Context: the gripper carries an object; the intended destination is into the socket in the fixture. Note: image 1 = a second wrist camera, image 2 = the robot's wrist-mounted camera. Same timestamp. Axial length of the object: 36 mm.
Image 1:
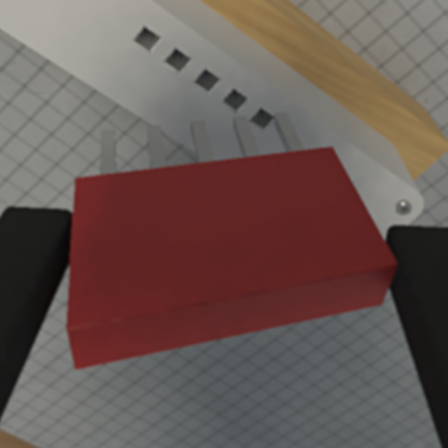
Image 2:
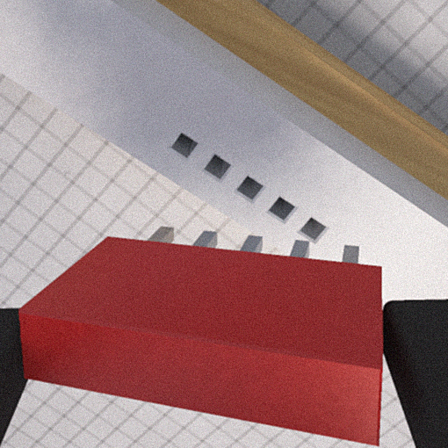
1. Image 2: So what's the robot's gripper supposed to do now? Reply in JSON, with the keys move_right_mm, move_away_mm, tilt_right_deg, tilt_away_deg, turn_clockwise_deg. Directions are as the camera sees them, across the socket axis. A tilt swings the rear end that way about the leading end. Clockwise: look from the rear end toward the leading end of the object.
{"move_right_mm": -1.2, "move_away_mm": -0.5, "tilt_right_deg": 12, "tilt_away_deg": 9, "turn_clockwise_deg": 36}
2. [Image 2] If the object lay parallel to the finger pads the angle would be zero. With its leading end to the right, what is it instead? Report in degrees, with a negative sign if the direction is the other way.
15
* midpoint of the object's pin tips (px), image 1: [197, 125]
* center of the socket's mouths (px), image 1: [207, 81]
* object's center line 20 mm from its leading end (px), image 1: [218, 212]
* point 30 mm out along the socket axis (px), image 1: [201, 164]
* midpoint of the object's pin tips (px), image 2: [255, 242]
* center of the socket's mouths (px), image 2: [249, 189]
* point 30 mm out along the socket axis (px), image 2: [247, 279]
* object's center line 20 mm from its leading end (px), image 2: [224, 300]
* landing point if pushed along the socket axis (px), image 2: [255, 191]
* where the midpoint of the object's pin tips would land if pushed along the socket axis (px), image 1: [201, 79]
